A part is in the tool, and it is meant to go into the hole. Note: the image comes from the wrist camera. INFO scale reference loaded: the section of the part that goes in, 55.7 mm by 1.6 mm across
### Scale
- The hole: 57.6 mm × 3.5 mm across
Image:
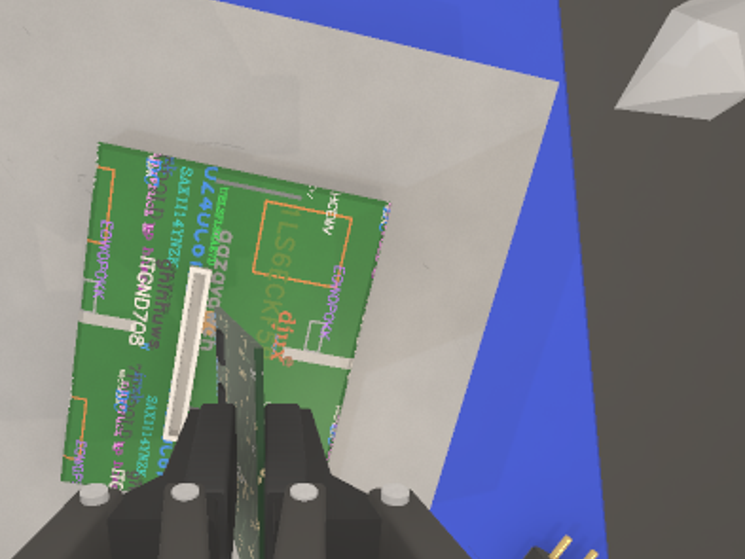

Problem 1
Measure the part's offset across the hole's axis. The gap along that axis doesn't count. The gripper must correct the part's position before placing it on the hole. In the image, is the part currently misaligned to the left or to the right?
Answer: To the right
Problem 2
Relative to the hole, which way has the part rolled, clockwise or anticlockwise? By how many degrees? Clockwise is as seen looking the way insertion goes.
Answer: 12 deg anticlockwise
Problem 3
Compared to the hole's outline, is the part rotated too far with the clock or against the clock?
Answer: against
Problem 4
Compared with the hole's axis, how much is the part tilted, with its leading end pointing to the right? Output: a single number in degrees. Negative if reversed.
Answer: -7
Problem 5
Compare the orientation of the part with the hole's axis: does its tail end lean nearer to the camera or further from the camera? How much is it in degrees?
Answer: 5 deg nearer
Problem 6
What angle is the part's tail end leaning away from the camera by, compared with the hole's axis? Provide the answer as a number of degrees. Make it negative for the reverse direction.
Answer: -5
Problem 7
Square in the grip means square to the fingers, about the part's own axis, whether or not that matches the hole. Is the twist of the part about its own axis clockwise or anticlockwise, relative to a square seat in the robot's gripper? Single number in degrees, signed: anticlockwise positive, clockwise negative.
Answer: 1
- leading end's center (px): (220, 407)
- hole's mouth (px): (186, 358)
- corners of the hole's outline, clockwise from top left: (194, 273), (205, 275), (178, 437), (168, 435)
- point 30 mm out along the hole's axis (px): (180, 385)
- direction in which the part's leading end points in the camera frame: [-0.20, -0.24, 0.95]
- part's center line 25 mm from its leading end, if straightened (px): (219, 443)
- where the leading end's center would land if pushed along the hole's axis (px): (221, 365)
